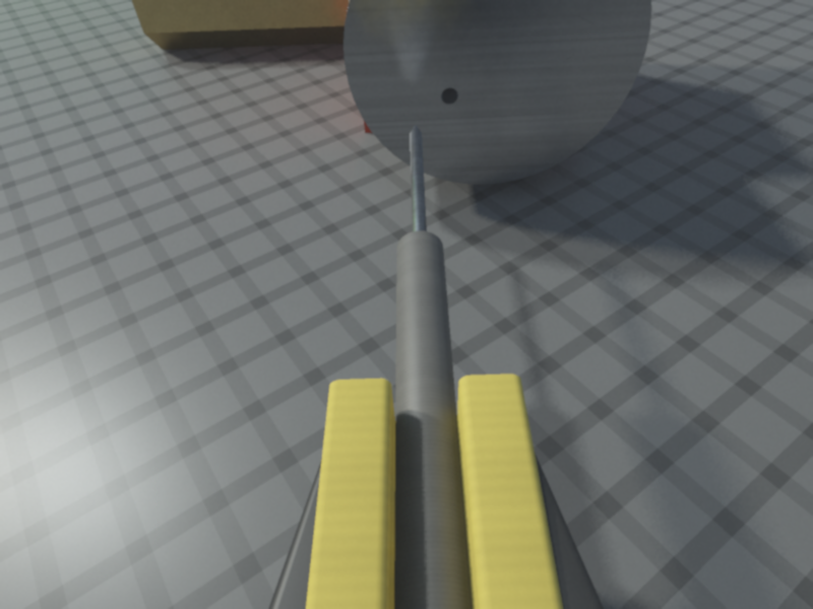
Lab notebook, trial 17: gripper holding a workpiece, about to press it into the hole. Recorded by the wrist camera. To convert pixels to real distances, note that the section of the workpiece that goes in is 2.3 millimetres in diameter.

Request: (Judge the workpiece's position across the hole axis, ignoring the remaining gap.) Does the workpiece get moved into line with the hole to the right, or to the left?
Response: right
